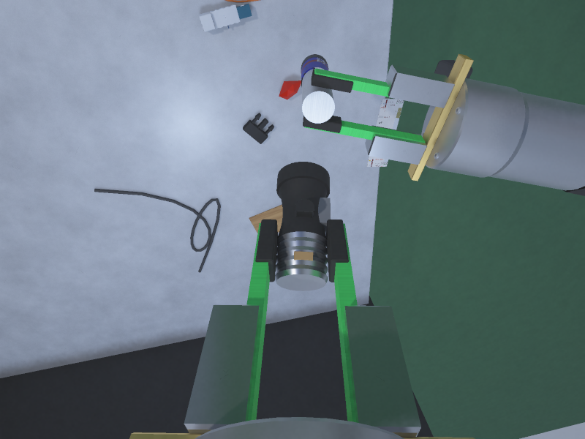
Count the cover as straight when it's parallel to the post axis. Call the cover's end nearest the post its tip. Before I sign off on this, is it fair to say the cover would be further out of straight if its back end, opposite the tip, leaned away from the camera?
Yes

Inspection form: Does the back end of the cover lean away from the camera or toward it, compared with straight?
The back end leans 22° away from the camera.

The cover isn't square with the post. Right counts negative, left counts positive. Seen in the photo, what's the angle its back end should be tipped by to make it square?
-2°

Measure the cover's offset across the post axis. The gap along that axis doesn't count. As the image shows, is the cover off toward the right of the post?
No

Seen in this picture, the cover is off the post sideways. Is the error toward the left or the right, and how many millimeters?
Toward the left, 11 mm

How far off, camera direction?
11 mm too far from the camera.

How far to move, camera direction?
11 mm toward the camera.
